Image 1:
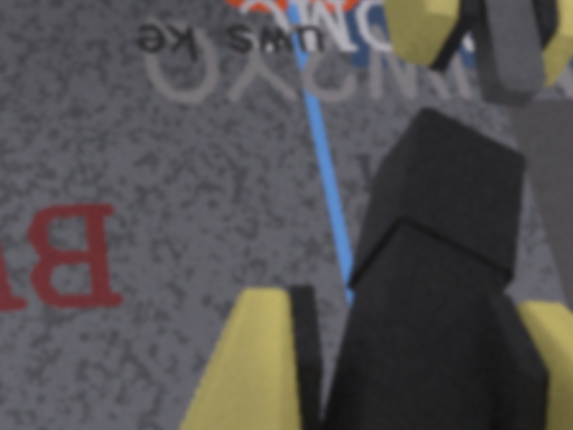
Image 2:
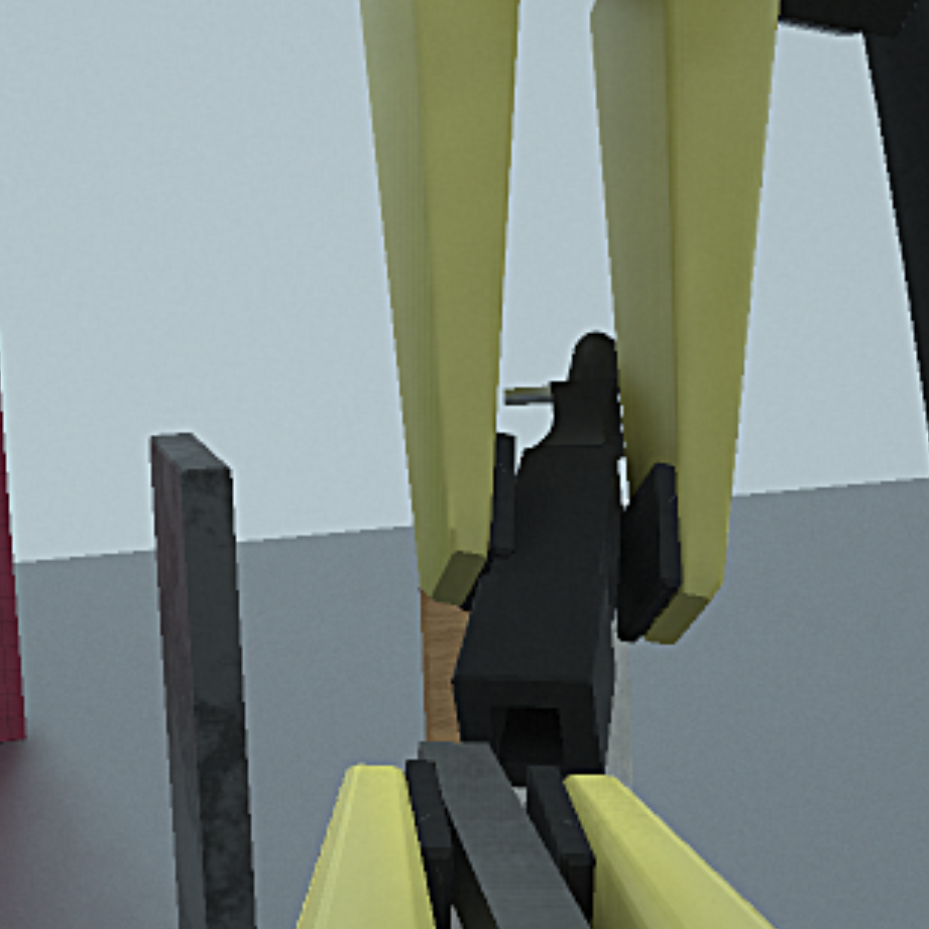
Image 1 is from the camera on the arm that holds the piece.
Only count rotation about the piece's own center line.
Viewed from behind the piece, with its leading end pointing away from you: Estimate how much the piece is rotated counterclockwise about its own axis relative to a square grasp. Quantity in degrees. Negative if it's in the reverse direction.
-21.9

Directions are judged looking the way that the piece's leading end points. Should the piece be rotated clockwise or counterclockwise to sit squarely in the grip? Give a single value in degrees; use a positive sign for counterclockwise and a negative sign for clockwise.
21.9

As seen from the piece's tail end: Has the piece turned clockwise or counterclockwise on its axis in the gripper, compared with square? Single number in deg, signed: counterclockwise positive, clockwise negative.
-21.9

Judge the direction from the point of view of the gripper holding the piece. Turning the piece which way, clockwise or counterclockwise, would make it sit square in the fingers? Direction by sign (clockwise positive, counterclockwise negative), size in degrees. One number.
-21.9

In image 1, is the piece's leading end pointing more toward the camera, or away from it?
Away
